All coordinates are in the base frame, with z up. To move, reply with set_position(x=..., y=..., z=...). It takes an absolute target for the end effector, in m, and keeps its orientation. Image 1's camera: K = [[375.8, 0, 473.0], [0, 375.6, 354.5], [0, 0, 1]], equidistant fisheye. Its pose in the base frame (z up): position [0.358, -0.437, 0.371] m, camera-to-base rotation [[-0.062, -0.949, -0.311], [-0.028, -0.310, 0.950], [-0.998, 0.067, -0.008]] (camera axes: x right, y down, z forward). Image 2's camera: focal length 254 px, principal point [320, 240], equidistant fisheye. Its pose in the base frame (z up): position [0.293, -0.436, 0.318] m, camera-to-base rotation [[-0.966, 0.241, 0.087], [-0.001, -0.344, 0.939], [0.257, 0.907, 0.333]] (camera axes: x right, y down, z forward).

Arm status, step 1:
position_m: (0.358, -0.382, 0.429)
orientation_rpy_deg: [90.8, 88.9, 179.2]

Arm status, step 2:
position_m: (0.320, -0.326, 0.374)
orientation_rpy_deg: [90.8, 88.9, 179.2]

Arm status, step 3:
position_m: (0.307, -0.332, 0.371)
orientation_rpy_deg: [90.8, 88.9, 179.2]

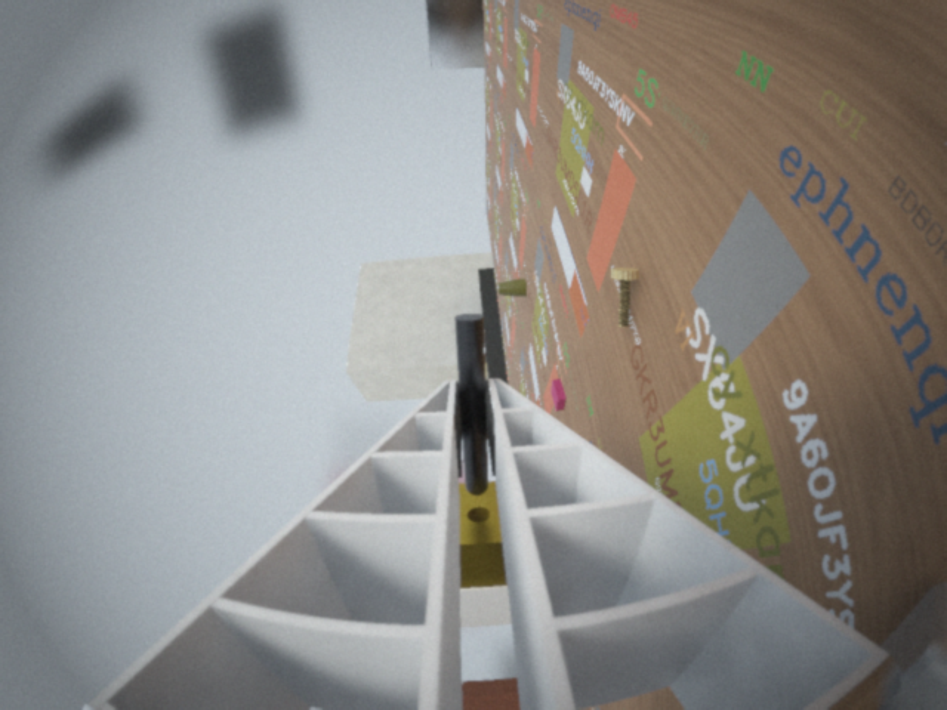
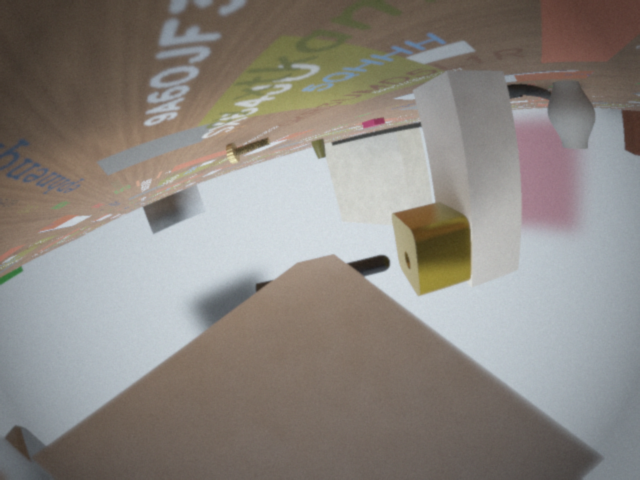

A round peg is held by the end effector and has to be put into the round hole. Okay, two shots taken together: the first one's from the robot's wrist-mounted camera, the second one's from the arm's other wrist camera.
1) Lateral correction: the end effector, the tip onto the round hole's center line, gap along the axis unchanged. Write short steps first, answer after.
Now at (0.307, -0.332, 0.371)
Move by (0.000, -0.003, 0.000)
x: 0.307 + 0.000 = 0.307
y: -0.332 - 0.003 = -0.335
z: 0.371 + 0.000 = 0.371
=> set_position(x=0.307, y=-0.335, z=0.371)
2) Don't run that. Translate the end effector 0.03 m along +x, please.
set_position(x=0.337, y=-0.332, z=0.371)
